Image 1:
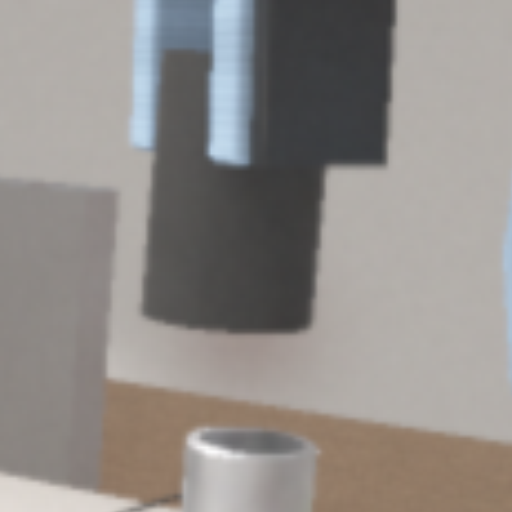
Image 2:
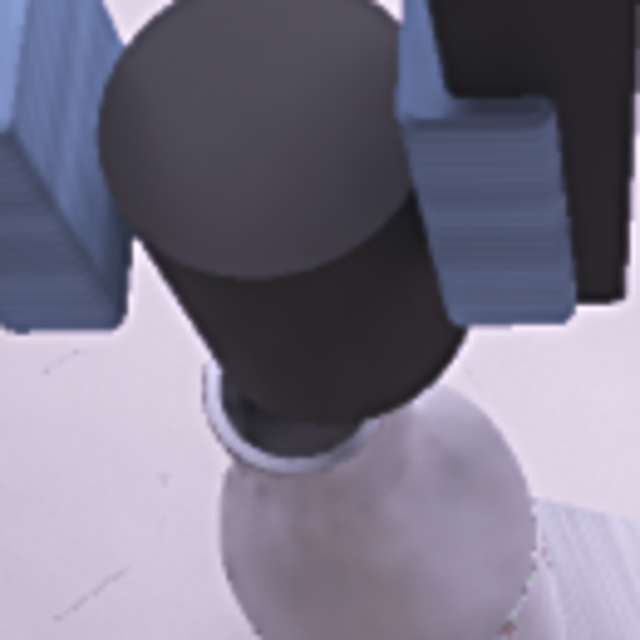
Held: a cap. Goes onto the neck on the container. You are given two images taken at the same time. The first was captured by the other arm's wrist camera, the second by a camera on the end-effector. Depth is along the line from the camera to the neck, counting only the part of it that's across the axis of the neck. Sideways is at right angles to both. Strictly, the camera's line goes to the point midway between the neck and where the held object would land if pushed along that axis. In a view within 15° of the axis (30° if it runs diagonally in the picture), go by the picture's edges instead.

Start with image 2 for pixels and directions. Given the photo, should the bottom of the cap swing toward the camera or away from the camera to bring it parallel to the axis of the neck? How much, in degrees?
0.0 deg
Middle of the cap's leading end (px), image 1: x=226, y=320
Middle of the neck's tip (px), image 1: x=252, y=441
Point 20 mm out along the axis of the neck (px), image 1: x=267, y=259
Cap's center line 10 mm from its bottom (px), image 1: x=233, y=230
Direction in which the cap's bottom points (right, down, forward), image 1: [-0.09, 0.99, 0.14]
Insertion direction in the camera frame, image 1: [-0.09, 0.99, 0.14]
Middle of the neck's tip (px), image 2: x=298, y=381
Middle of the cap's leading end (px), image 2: x=338, y=292
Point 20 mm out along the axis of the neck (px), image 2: x=248, y=288
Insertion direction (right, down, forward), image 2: [0.04, 0.38, 0.92]
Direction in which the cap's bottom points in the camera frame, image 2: [0.04, 0.38, 0.92]
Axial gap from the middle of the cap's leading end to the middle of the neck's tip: 12.6 mm
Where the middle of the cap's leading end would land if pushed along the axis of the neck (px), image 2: x=363, y=350
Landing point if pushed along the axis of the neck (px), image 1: x=217, y=431

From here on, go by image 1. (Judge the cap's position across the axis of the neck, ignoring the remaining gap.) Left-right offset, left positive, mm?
3.9 mm

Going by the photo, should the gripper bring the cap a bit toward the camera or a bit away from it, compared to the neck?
A bit toward the camera, 3.5 mm.
